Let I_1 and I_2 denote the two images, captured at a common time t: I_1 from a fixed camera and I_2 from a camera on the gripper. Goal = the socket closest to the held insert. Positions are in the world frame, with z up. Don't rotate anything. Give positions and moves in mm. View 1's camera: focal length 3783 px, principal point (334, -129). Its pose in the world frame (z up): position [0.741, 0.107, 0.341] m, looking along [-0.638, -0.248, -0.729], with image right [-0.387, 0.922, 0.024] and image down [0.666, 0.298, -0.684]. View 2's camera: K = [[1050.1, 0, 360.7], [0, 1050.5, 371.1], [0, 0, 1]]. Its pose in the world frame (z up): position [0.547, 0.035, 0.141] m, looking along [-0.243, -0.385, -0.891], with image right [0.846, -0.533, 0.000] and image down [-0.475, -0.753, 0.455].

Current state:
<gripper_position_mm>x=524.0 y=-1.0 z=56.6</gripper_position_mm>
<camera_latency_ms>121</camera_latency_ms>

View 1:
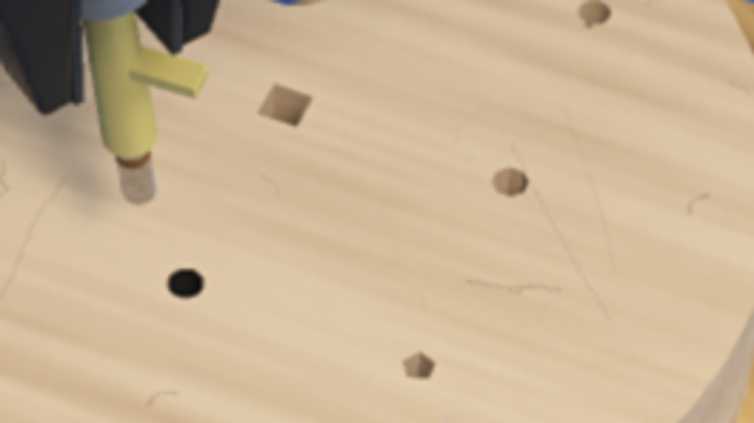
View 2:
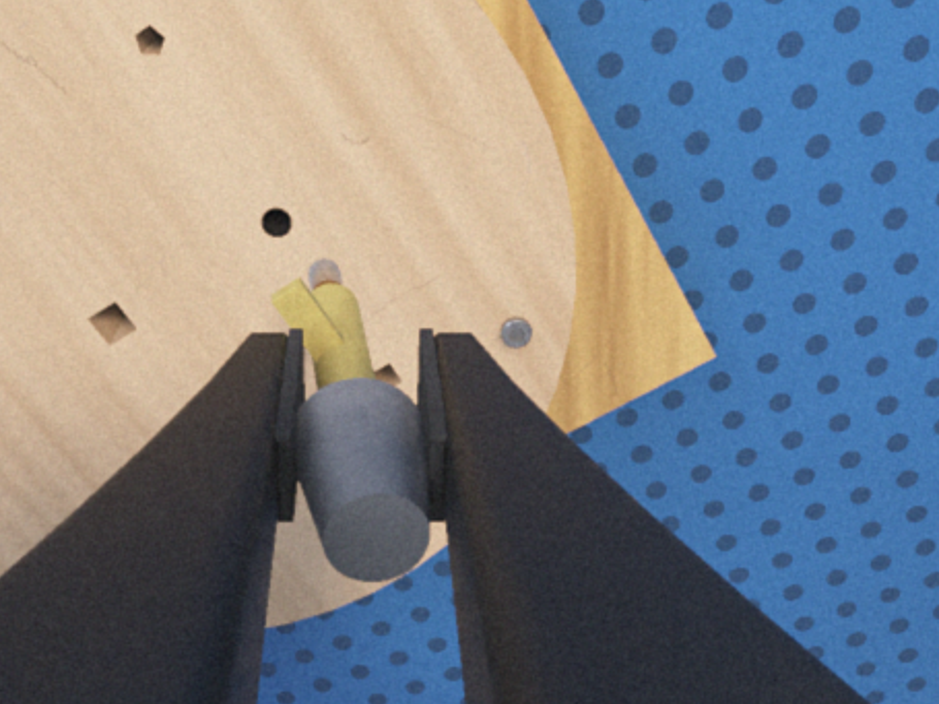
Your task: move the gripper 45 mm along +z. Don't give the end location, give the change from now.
x=0.0 y=0.0 z=45.0

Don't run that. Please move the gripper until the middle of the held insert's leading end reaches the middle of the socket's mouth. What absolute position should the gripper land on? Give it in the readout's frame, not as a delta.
x=516.9 y=0.9 z=33.1
